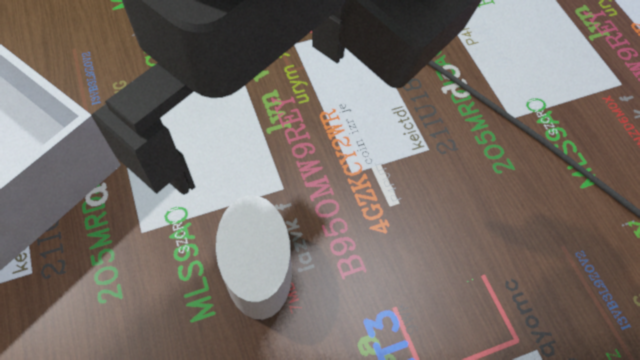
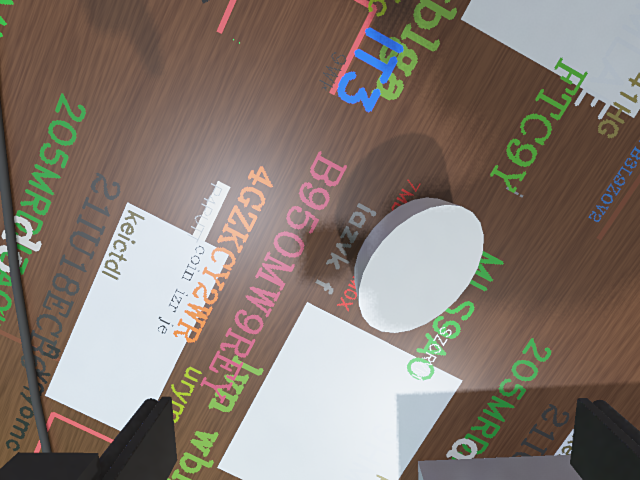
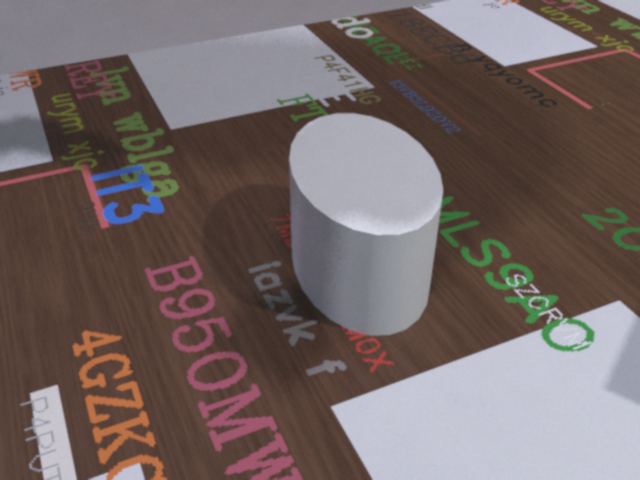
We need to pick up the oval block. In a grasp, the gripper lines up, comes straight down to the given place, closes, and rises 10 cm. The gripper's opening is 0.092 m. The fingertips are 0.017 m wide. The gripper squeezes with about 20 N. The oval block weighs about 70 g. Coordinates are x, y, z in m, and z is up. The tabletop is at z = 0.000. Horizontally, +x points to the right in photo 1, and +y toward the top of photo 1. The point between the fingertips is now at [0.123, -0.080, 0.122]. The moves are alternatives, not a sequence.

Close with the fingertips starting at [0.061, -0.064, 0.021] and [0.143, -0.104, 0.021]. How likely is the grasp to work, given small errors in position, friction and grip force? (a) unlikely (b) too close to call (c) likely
a

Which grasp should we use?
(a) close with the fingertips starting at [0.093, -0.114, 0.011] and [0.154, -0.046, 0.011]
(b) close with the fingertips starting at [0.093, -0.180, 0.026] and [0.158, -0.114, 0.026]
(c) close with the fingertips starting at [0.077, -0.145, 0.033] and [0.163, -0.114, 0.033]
(c)

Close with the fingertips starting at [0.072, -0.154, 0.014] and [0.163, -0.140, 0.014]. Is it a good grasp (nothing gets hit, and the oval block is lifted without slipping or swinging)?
No.

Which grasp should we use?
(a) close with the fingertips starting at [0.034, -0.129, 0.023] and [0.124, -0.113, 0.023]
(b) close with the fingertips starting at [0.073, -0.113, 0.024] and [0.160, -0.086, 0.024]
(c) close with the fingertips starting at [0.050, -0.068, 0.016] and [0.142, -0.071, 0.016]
(b)
